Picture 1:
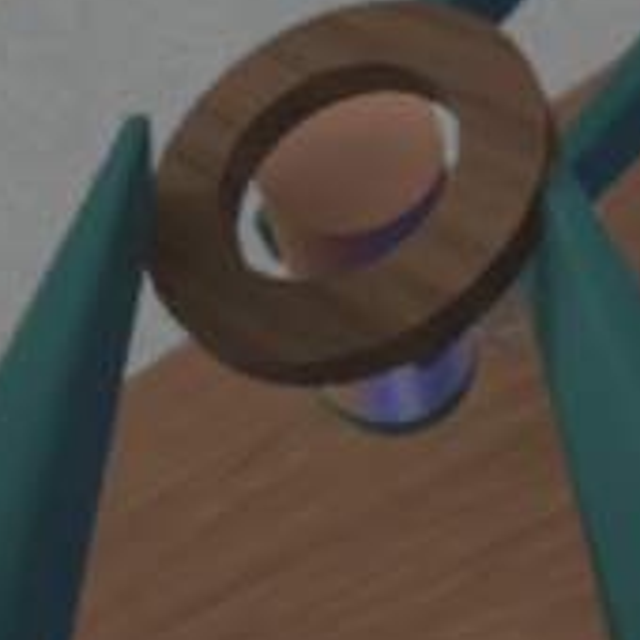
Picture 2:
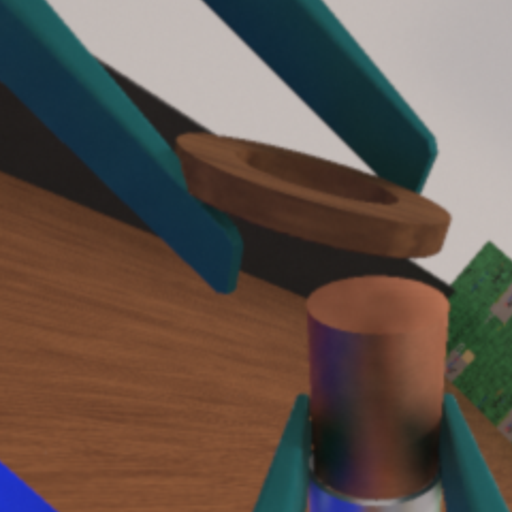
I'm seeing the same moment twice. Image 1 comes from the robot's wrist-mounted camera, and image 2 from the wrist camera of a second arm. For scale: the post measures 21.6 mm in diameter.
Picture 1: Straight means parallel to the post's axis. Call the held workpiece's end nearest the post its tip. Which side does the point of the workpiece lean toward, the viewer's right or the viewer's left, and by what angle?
The viewer's right, 15°
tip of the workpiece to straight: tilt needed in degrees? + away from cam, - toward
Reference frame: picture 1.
+9°
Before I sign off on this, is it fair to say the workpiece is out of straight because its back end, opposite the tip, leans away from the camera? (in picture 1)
Yes
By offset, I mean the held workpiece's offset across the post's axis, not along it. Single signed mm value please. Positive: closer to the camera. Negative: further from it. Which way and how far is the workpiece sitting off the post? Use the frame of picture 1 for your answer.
13.3
